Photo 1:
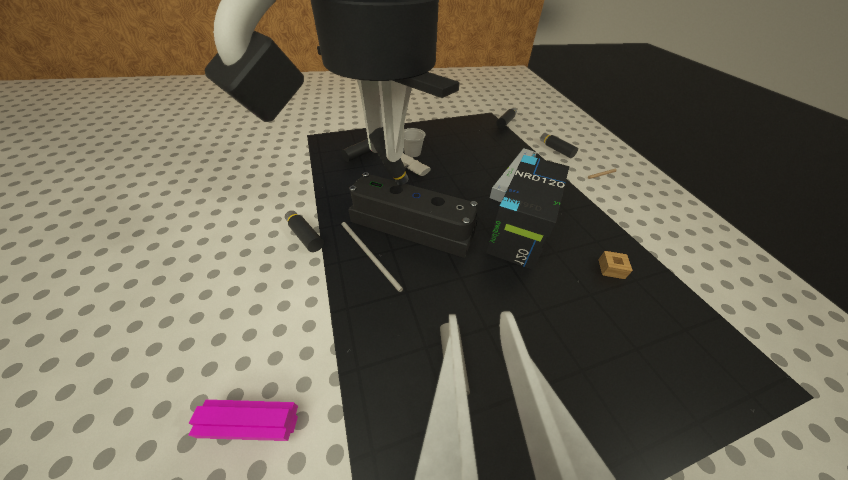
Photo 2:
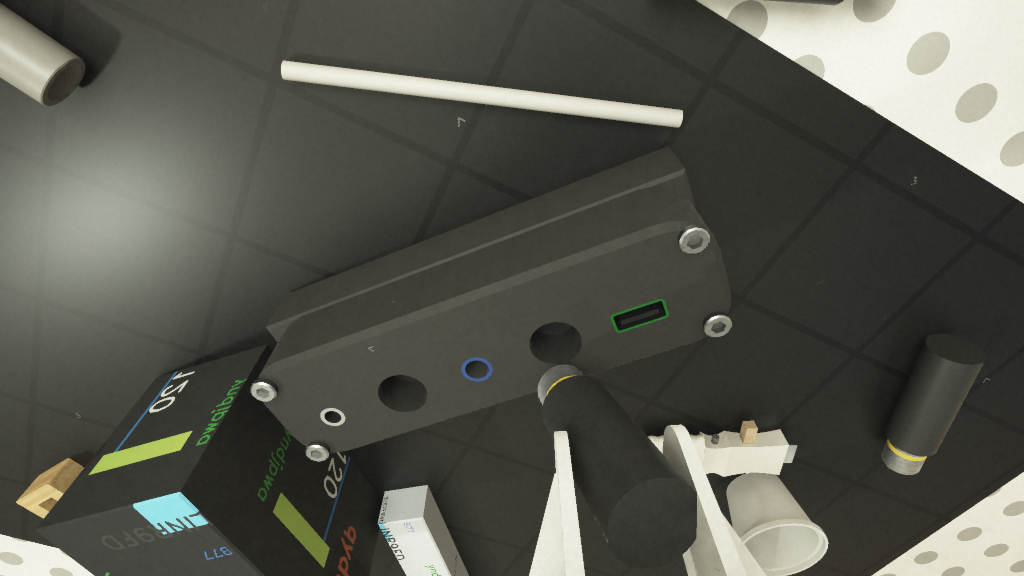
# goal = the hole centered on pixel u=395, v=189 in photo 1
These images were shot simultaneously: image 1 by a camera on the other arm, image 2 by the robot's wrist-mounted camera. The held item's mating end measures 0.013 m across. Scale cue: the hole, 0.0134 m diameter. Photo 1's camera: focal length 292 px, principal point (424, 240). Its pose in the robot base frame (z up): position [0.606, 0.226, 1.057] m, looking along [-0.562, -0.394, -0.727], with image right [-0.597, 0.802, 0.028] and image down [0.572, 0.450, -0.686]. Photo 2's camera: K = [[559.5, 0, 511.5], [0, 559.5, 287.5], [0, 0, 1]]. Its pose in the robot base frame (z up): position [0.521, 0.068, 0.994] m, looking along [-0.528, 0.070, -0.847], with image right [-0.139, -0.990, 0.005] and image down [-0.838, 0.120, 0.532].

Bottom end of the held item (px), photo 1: (402, 180)
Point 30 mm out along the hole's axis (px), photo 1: (394, 163)
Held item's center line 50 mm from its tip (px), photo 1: (380, 138)
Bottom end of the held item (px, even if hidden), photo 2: (561, 387)
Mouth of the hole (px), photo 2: (555, 343)
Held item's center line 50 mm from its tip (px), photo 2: (641, 503)
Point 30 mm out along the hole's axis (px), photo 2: (566, 432)
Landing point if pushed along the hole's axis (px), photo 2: (560, 374)
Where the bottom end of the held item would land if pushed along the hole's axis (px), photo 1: (402, 184)
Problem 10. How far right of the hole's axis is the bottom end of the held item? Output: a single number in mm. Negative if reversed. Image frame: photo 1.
7
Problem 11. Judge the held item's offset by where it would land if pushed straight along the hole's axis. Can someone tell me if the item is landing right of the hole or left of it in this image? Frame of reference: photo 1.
It's landing right of it.
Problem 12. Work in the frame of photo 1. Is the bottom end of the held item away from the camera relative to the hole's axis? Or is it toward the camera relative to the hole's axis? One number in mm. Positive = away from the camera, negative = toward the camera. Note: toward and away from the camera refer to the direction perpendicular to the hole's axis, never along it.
8
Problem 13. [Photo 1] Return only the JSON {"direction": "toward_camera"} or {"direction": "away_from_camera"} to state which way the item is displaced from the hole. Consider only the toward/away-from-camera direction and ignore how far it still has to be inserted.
{"direction": "away_from_camera"}
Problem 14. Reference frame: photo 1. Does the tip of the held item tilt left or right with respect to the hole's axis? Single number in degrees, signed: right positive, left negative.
21.1
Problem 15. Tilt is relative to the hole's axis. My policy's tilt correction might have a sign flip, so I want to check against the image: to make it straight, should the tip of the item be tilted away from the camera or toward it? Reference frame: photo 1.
The tip should be tilted toward the camera.
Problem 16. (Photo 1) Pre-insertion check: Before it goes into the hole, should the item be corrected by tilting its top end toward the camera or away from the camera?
Its top end should be tilted 4.0° away from the camera.
